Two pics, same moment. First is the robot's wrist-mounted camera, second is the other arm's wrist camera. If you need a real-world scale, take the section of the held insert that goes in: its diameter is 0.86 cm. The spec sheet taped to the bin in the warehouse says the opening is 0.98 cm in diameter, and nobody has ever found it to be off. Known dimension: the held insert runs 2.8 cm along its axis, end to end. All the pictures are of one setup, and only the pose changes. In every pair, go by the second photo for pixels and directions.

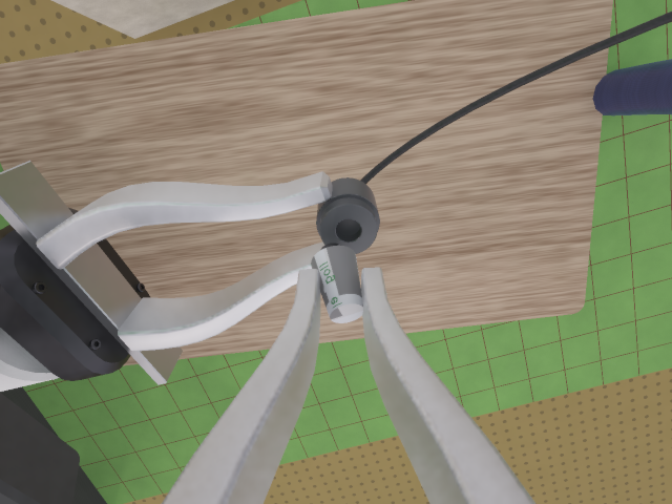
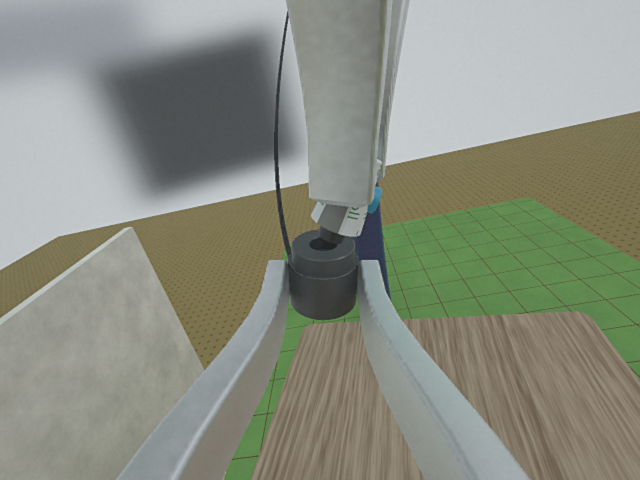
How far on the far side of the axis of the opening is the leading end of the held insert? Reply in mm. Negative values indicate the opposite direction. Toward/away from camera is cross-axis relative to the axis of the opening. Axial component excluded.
-7.8
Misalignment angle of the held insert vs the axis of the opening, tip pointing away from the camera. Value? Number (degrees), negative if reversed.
-6

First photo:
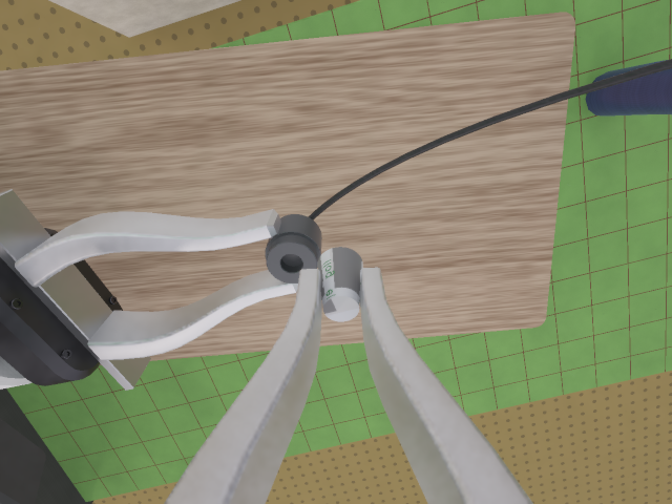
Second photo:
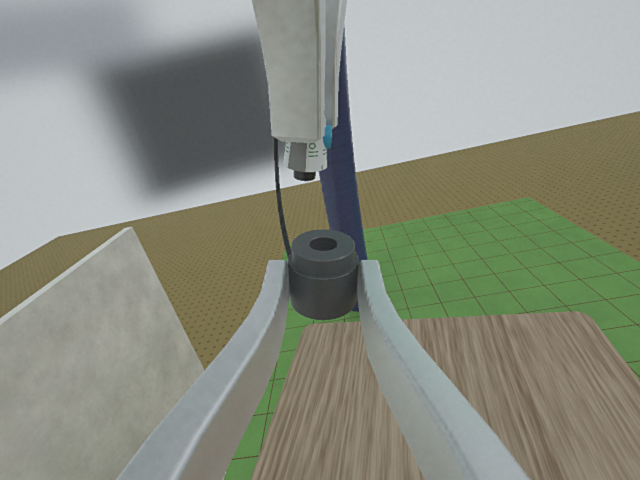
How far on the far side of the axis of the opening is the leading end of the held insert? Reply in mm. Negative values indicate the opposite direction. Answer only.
24.2
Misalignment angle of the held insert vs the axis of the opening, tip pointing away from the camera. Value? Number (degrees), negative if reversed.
1

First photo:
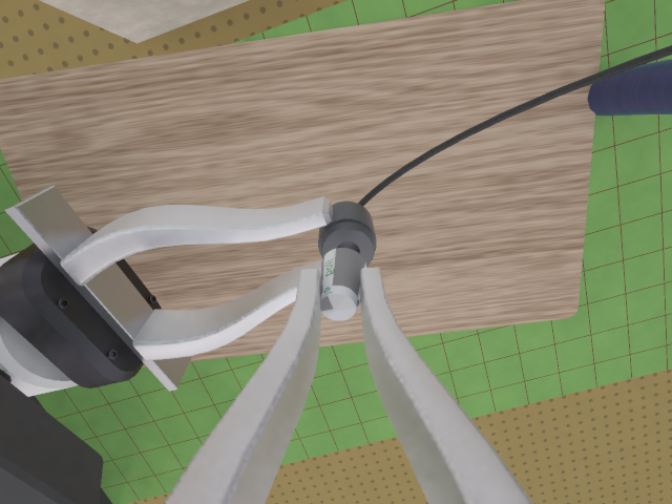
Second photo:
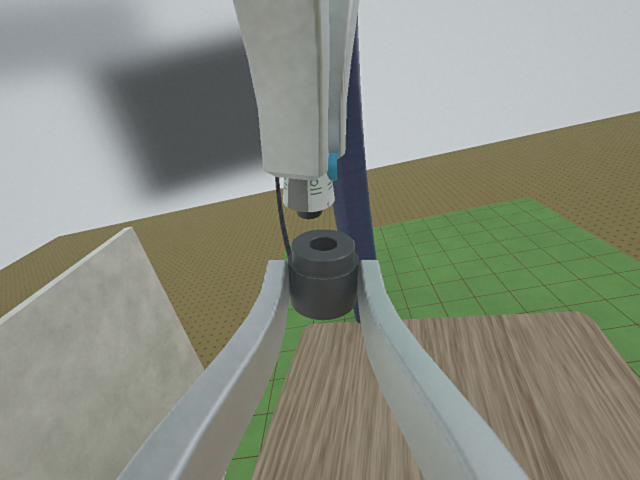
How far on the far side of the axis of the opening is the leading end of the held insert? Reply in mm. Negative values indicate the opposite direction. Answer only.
0.0
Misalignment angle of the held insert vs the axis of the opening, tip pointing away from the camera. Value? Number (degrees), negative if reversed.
6

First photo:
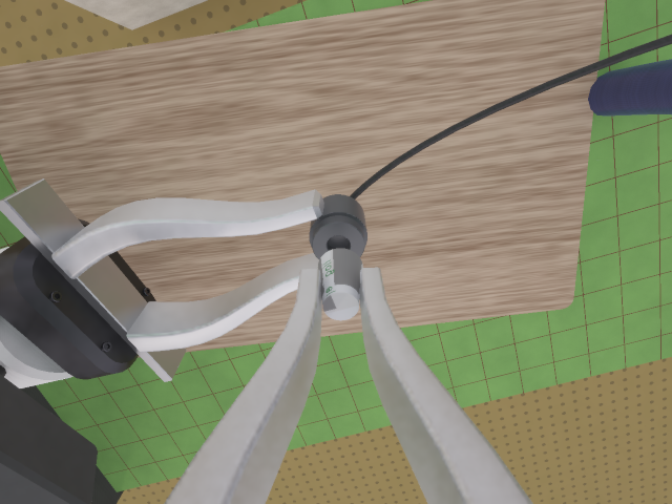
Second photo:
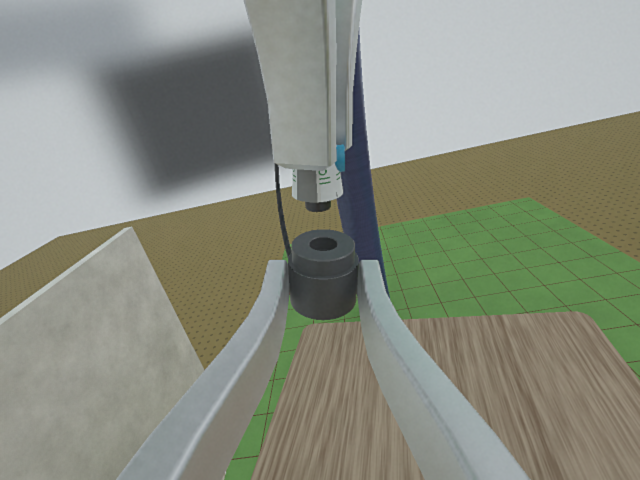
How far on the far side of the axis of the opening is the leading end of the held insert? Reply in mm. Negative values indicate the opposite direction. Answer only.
1.2
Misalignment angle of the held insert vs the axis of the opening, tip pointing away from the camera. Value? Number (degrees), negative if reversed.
-1

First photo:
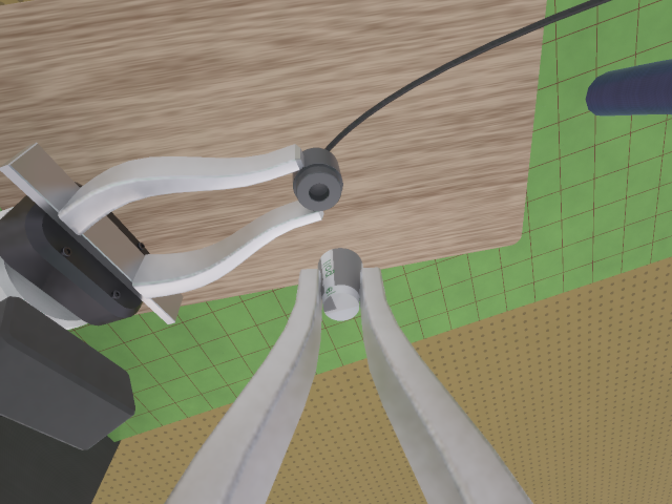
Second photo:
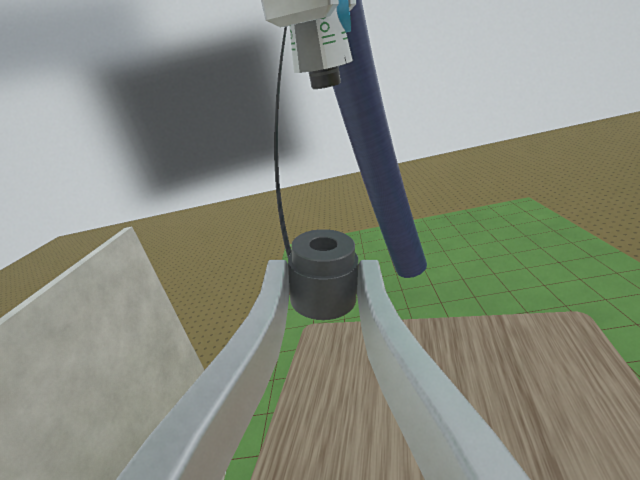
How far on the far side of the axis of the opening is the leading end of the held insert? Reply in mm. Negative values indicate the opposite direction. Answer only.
4.1
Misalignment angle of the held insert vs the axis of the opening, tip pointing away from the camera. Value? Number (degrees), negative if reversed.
3
